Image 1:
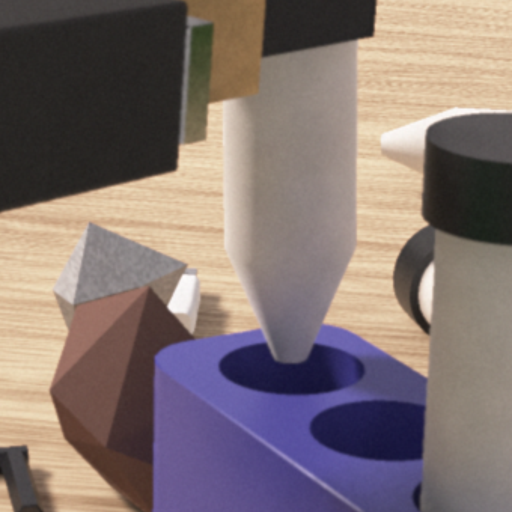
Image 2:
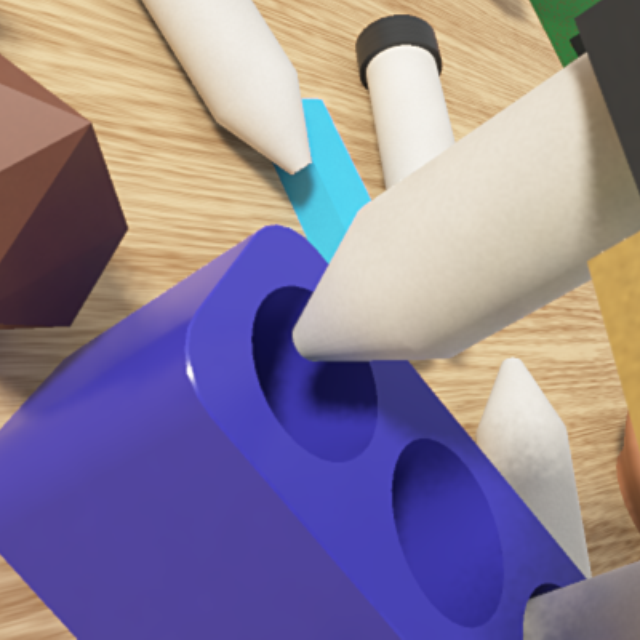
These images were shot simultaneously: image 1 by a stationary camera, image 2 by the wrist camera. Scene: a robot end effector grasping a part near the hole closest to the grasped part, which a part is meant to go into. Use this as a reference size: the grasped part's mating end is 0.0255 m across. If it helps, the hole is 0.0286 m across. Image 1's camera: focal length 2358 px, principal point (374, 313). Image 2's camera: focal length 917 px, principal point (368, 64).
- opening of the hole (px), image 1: (291, 367)
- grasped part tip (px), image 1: (290, 357)
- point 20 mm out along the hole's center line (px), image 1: (295, 270)
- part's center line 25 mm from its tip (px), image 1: (290, 235)
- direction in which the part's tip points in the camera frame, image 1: [-0.01, 0.95, 0.32]
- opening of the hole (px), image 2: (317, 369)
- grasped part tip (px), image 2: (307, 342)
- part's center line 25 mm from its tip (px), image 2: (422, 270)
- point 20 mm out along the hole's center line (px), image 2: (413, 317)
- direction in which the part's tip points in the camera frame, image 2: [-0.71, 0.55, 0.43]
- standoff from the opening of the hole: 0.3 mm
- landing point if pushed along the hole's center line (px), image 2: (306, 342)
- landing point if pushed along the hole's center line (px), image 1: (290, 358)
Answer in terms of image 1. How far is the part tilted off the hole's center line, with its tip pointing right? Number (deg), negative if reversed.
+2
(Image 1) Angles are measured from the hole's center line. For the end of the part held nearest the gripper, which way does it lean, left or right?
left
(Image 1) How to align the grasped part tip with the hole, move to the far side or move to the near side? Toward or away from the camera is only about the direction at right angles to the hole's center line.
near side
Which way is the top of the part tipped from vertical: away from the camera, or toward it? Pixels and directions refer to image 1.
away
